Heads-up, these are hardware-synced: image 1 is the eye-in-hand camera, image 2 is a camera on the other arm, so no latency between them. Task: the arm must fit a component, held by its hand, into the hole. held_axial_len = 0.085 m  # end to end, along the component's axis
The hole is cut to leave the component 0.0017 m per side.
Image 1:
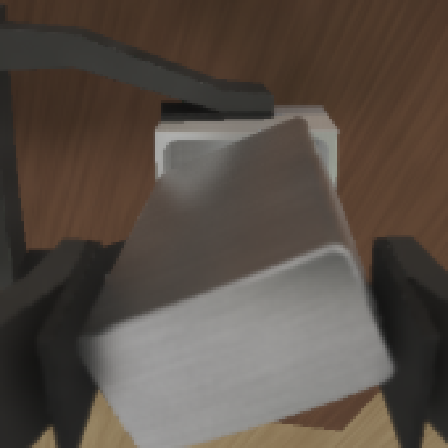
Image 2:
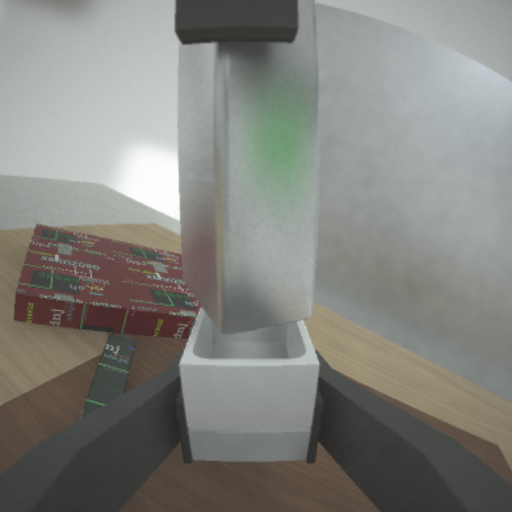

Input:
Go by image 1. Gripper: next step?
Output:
Tilt the component's back end 2° right, pivoting on its tip. Roll it 23° clockwise, as seen from its back end. Shift the component 3 mm to the far side. Then guide it straight in.

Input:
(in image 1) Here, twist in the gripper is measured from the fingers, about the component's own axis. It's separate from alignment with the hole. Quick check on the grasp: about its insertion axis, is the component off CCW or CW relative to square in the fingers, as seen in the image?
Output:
CCW

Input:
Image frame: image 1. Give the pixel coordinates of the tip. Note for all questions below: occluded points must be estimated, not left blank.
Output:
(247, 185)

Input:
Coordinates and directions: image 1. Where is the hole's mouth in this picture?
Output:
(247, 187)

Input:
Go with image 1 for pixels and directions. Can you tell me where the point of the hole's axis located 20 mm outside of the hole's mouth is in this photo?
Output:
(248, 212)

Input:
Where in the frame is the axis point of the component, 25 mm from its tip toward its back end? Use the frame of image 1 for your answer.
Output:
(244, 218)

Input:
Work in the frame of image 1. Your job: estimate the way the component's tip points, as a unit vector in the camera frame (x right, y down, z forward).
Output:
[0.03, -0.19, 0.98]

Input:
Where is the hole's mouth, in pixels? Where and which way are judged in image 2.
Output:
(249, 319)

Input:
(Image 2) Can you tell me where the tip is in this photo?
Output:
(238, 296)

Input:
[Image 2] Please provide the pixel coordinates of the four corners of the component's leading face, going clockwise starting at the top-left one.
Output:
(184, 280), (248, 272), (312, 317), (224, 336)

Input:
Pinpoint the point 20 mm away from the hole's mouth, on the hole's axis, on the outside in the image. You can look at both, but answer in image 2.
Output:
(249, 254)

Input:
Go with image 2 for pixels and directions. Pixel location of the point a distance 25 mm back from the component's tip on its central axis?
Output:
(237, 211)

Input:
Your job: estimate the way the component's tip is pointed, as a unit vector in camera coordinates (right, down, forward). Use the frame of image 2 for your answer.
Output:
[0.00, 0.95, 0.31]

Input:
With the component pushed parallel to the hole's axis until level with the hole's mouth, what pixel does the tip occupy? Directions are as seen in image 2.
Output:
(239, 319)

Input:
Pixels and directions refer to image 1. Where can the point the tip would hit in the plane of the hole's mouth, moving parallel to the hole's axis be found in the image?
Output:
(246, 177)
